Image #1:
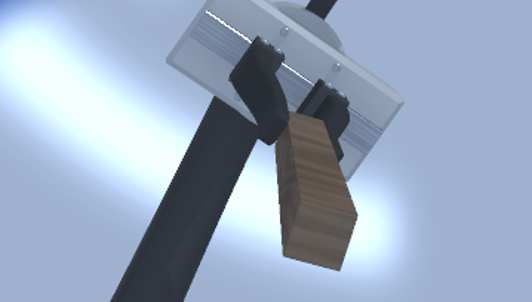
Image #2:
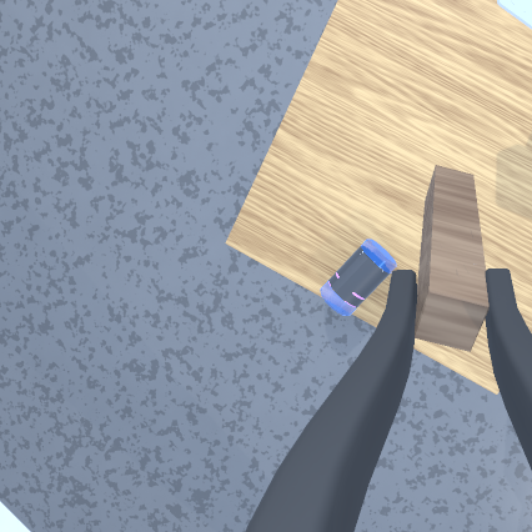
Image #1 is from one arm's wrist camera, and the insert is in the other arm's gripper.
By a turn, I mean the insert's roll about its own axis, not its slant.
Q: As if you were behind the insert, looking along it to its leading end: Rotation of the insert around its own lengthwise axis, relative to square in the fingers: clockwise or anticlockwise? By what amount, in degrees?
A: 17.7 deg clockwise

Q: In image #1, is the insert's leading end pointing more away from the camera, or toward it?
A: toward

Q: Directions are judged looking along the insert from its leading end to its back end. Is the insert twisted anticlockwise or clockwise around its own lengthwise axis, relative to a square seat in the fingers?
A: anticlockwise
